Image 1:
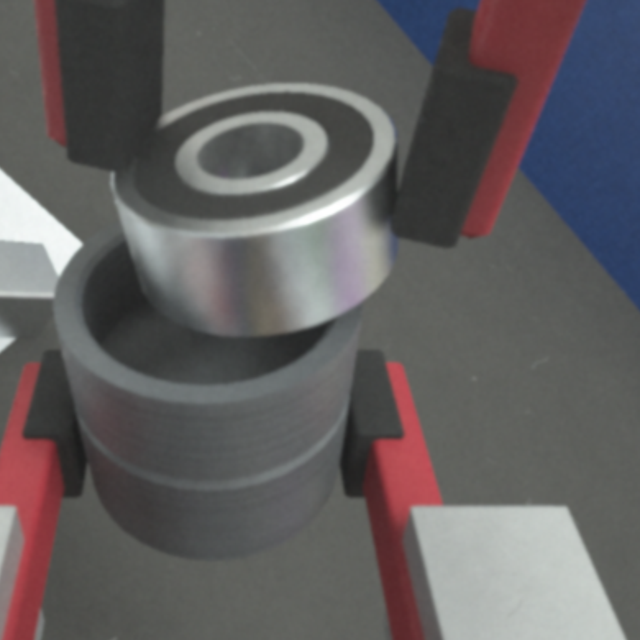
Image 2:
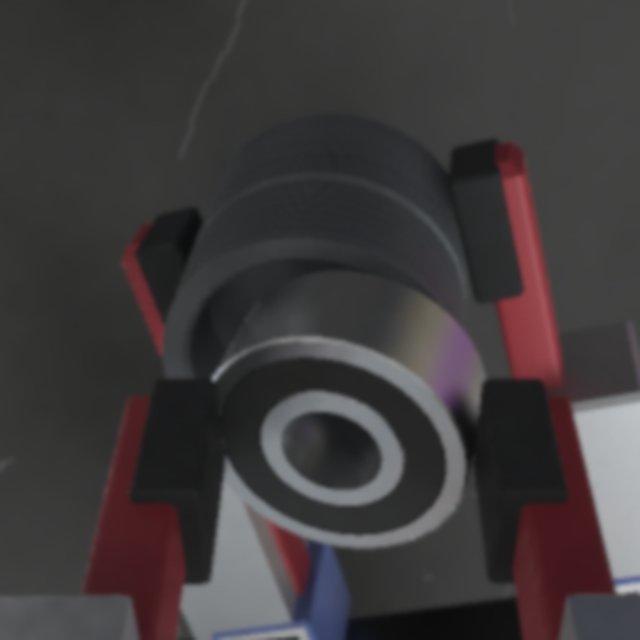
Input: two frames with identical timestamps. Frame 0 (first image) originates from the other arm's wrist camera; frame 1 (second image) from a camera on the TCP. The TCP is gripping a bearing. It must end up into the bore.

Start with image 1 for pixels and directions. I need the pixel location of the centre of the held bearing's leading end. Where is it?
[265, 248]

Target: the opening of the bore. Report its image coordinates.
[207, 287]

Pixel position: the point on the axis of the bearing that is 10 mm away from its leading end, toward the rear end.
[253, 172]

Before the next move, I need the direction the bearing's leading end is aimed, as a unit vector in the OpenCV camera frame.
[0.17, 0.69, 0.70]

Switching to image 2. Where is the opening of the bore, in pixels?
[311, 370]

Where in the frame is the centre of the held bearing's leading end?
[359, 381]

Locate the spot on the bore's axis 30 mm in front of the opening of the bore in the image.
[275, 550]

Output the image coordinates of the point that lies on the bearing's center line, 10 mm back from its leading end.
[337, 436]

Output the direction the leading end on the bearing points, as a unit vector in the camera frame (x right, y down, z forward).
[0.24, -0.65, 0.72]

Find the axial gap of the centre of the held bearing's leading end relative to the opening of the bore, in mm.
5

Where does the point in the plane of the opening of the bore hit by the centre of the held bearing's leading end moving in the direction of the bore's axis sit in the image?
[363, 355]

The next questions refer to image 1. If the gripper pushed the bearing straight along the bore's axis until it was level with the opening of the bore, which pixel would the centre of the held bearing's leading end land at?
[264, 282]

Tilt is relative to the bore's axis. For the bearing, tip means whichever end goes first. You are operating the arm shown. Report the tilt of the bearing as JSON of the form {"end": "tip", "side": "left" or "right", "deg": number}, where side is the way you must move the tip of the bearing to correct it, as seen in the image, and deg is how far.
{"end": "tip", "side": "left", "deg": 9}

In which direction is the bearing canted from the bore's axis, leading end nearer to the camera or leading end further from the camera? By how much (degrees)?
2 deg nearer

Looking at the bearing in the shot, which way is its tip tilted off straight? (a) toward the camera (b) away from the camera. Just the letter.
a

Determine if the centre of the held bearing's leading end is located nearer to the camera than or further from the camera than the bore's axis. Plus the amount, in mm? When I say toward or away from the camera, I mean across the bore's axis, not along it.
1 mm further

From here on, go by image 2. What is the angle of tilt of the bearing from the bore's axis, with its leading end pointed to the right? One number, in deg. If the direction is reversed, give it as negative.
9

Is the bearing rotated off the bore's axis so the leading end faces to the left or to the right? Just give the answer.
Right
